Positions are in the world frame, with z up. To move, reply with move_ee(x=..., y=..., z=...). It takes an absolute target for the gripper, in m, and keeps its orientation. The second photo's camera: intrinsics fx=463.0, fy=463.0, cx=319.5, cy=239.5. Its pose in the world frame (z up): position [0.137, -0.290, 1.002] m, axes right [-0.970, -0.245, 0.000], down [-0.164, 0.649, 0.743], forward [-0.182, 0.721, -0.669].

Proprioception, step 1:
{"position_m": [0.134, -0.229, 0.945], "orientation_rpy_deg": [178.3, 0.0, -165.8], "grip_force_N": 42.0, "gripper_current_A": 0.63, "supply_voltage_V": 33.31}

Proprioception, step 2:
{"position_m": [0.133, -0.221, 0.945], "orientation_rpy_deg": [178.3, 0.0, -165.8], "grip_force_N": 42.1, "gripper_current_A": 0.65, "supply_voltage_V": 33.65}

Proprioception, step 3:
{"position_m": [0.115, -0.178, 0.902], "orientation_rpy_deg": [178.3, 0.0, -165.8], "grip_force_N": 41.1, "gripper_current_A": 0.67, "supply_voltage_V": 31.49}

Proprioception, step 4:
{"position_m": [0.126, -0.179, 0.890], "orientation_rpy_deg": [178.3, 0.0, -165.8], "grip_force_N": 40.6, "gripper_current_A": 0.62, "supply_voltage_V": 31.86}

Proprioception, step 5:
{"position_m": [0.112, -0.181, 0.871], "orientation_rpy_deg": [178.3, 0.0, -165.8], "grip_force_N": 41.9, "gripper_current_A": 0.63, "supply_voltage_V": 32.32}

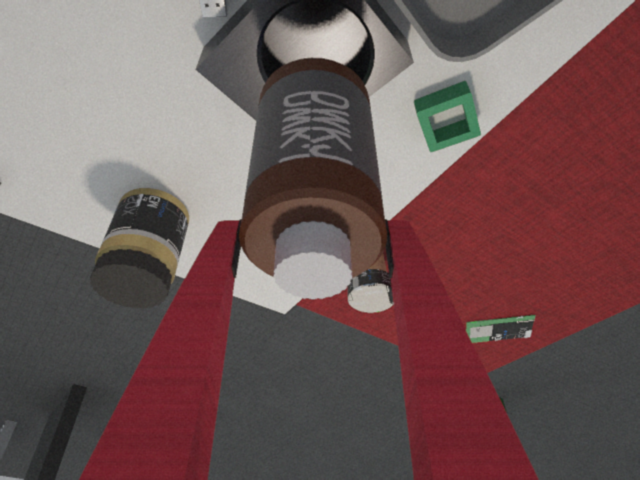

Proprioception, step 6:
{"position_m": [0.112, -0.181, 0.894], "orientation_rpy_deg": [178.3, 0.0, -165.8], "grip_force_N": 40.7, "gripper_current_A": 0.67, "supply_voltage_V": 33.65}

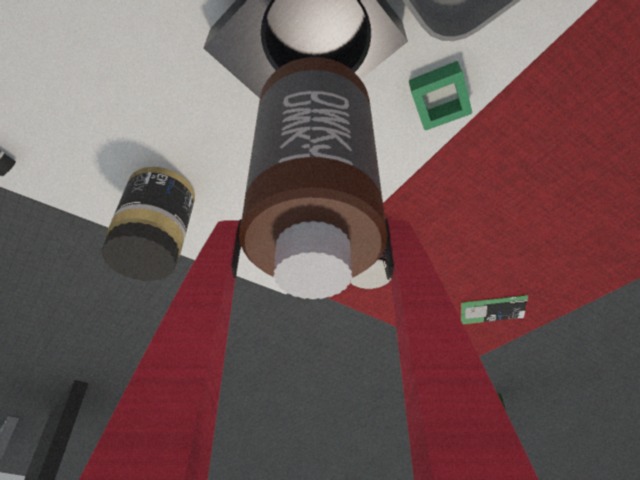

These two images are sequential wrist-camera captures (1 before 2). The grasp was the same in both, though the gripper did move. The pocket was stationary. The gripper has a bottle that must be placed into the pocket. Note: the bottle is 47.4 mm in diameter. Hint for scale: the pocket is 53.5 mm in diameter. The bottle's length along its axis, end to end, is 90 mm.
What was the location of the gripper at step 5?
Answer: [0.112, -0.181, 0.871]

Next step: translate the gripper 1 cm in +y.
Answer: move_ee(x=0.112, y=-0.171, z=0.894)

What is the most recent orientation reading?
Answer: [178.3, 0.0, -165.8]
